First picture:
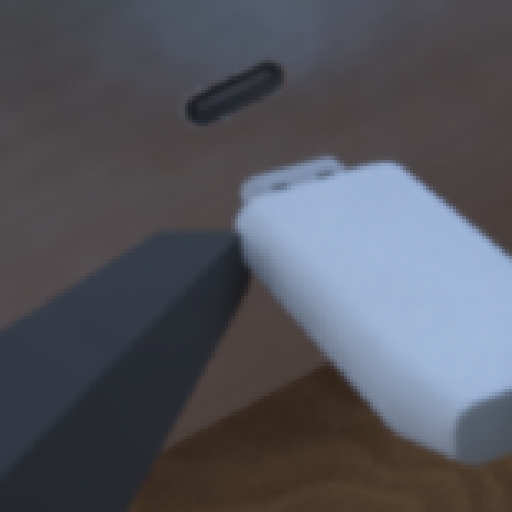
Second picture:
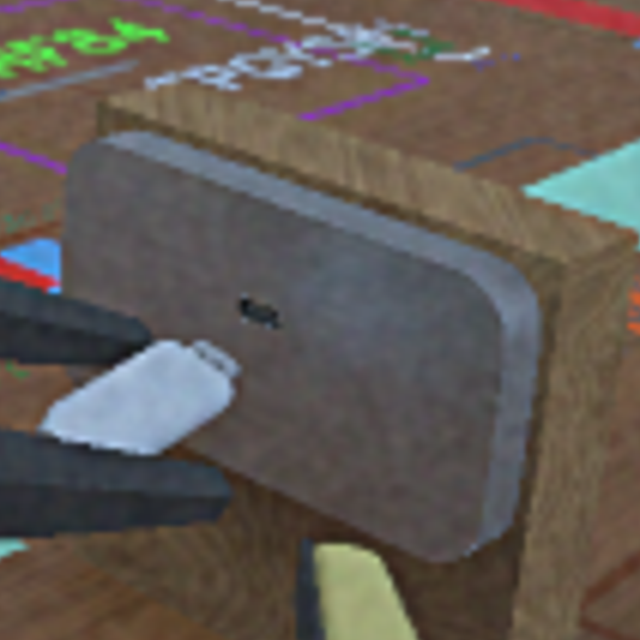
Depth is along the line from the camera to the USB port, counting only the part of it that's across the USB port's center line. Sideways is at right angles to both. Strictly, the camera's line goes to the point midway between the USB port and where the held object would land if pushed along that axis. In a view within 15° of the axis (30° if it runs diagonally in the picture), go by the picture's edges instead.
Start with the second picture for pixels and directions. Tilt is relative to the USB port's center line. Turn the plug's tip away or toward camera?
toward
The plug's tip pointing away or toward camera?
away
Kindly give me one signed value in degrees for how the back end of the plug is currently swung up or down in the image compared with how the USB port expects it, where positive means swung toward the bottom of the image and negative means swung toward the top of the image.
+7°
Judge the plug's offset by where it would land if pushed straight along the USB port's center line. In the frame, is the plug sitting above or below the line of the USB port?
Below
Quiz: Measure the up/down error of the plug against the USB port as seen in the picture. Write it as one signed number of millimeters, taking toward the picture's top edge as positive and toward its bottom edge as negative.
-4 mm
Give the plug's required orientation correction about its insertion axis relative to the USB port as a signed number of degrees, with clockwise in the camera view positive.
-19°
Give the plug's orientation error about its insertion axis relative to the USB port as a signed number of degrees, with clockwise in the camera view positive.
19°
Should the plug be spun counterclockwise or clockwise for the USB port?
Counterclockwise
